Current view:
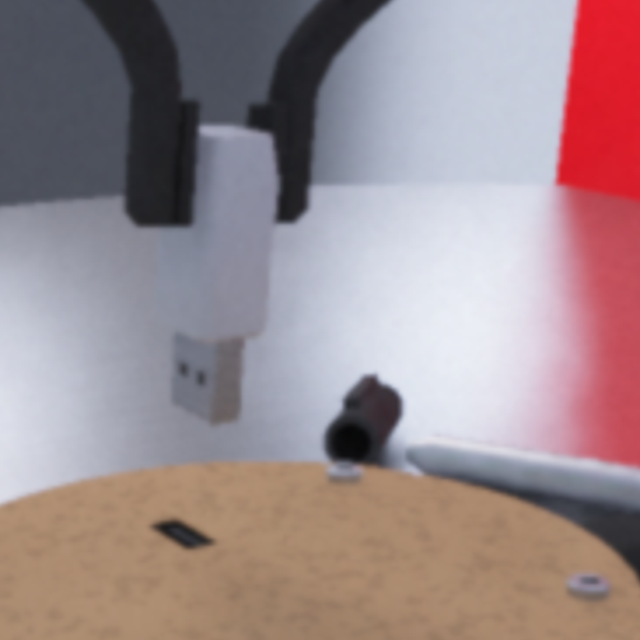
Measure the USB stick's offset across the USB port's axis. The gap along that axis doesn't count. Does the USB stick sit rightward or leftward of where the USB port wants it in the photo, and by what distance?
Rightward, 3.3 mm
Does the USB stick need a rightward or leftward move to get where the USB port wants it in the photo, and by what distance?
Leftward, 3.3 mm
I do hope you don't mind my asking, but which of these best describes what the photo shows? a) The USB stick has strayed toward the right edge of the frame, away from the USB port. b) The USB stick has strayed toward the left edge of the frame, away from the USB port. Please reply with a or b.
a
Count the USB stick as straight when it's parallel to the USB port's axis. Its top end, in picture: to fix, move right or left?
left
